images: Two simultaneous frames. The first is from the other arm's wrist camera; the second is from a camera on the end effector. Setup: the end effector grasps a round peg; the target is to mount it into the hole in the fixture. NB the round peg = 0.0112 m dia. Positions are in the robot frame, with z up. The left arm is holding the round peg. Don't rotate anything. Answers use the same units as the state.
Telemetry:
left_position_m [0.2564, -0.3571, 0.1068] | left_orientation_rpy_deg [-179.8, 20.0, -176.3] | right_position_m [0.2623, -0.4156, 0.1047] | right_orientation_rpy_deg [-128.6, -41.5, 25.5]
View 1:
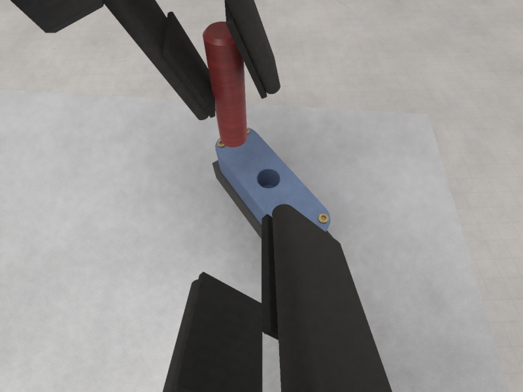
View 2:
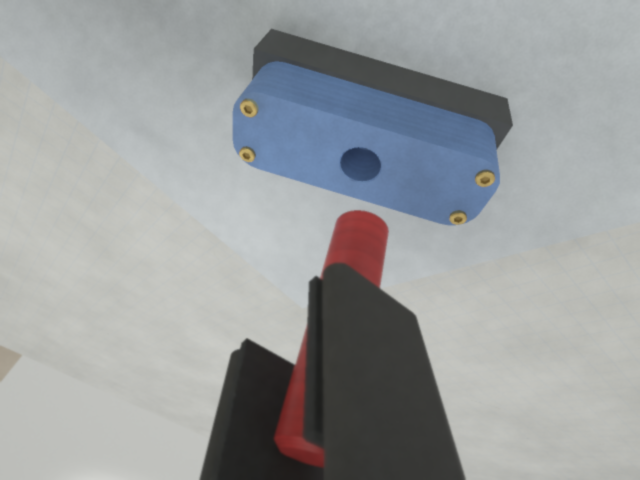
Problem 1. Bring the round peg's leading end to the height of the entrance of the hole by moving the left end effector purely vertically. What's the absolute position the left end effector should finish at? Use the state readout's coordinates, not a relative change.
[0.2564, -0.3571, 0.0654]
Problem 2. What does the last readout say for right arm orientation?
[-128.6, -41.5, 25.5]
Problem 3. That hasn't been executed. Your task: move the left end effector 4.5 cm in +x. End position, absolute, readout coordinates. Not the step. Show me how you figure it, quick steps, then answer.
Now at [0.2564, -0.3571, 0.1068]
Move by [0.0450, 0.0000, 0.0000]
x: 0.2564 + 0.0450 = 0.3014
y: -0.3571 + 0.0000 = -0.3571
z: 0.1068 + 0.0000 = 0.1068
So: [0.3014, -0.3571, 0.1068]
